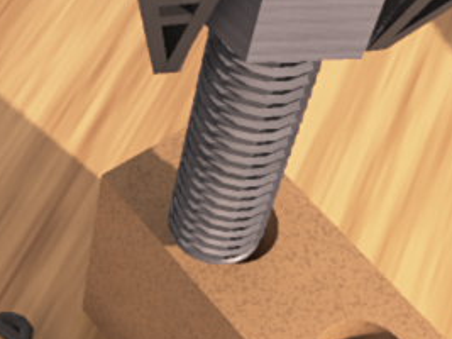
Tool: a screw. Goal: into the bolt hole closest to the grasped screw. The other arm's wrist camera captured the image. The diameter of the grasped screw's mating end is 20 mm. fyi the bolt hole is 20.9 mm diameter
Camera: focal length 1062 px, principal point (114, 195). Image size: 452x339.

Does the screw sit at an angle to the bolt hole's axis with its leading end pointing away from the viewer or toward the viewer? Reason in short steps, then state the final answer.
Leading end at (214, 227)
50 mm back along its center line: (262, 54)
If it were straight, that would be at (265, 67)
The difference has a component of 11.3 px away from the viewer
At about 4.41 px/mm, that's 11.3 / 4.41 = 2.6 mm
Its upper end leans asin(2.6 / 50) = 3° that way, so its leading end points toward the viewer
Answer: Toward
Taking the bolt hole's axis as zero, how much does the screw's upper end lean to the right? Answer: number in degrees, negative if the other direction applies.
-1
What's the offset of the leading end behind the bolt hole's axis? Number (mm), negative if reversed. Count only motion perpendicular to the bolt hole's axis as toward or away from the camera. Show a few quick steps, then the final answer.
Leading end at (214, 227), bolt hole at (230, 221)
Gap along the axis ≈ 6.3 mm
Pushed straight in, it lands at (209, 243)
Its miss has a component of 27.2 px toward the viewer
Scale that way ≈ 3.92 px/mm
Offset = 27.2 / 3.92 = 6.9 mm
Answer: -6.9
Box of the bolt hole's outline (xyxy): [182, 181, 278, 263]
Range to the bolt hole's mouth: 22.9 cm
